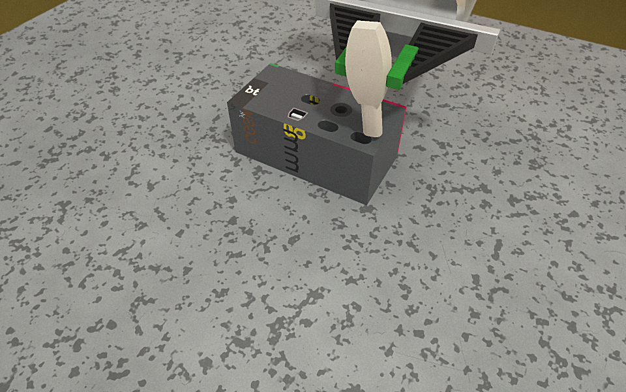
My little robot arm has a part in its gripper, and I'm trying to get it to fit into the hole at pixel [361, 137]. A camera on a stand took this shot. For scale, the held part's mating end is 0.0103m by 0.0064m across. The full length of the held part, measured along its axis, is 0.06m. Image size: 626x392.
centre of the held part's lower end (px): (372, 132)
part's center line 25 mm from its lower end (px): (370, 93)
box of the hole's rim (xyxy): [350, 131, 371, 143]
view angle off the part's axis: 50°
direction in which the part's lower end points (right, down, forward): [0.14, 0.68, 0.72]
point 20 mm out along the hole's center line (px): (364, 107)
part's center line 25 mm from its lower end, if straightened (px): (378, 93)
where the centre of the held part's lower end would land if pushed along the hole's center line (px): (372, 138)
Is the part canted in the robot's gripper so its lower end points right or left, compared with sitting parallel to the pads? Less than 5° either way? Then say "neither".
right
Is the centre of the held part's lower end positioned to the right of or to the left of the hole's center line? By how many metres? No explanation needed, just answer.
right, 0.0059 m
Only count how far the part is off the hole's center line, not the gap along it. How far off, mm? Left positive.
-5.9 mm
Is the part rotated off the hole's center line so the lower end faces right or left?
right
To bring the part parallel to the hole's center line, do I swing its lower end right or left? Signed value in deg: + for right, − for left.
-9
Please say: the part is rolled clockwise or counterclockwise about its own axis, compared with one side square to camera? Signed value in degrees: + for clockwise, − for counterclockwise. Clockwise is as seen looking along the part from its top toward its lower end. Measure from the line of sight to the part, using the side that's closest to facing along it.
22
